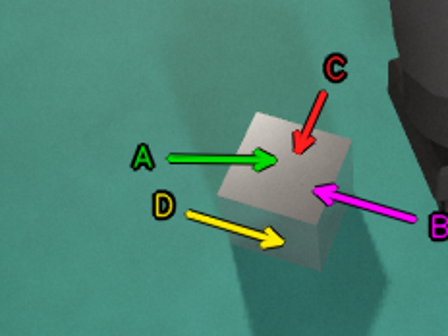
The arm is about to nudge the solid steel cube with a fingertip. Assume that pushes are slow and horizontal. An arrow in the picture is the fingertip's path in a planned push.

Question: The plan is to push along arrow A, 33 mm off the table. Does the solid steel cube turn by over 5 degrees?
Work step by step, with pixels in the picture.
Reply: The push goes from (170, 158) to (272, 160).
In the picture, it goes mostly right.
The center of mass is at (289, 193). Projected to the push's height, it's at (288, 188).
The push's line passes above the center of mass.
Pushing right, above the center of mass, turns it clockwise.
Answer: Yes.
